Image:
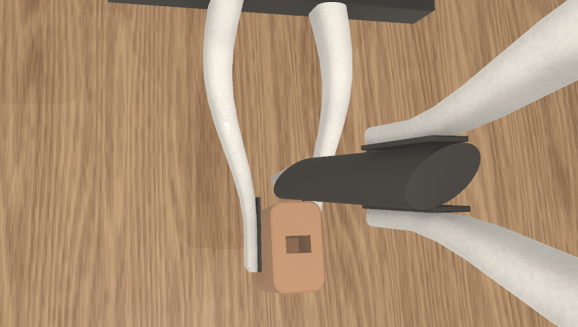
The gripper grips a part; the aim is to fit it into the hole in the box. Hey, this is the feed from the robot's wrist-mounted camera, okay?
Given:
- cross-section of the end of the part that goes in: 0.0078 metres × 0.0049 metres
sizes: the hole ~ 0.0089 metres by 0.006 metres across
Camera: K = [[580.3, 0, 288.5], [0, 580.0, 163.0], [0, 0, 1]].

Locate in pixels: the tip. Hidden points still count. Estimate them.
(282, 178)
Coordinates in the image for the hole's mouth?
(298, 244)
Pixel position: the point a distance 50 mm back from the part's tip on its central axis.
(354, 177)
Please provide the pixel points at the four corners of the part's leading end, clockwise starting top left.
(269, 178), (289, 165), (296, 178), (276, 191)
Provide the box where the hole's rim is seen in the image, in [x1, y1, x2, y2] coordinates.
[285, 235, 311, 253]
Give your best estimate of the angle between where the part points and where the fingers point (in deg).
1 degree
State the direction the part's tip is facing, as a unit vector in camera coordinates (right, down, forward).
[-0.35, 0.03, 0.93]
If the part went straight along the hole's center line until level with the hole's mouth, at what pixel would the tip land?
(272, 184)
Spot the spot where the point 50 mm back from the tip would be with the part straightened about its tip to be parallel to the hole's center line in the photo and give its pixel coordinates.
(336, 145)
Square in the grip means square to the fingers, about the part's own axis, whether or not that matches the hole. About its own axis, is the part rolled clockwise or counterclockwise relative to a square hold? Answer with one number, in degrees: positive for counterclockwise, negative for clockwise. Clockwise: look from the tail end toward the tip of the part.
30
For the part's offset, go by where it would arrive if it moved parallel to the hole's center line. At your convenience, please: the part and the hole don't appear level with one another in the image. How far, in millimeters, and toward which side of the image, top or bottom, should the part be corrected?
Toward the bottom, 22.1 mm
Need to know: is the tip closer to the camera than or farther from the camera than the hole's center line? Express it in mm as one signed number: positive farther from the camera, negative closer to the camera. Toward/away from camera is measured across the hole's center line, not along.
-1.0
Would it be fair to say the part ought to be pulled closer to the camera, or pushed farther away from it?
pushed
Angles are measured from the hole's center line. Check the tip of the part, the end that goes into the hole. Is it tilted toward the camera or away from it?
Toward the camera
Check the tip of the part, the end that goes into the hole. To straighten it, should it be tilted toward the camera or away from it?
Away from it
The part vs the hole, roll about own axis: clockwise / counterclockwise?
counterclockwise
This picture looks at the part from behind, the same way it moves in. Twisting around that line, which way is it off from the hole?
Counterclockwise.
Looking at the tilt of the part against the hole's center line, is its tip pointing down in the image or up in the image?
up
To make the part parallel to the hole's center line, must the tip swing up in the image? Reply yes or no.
no
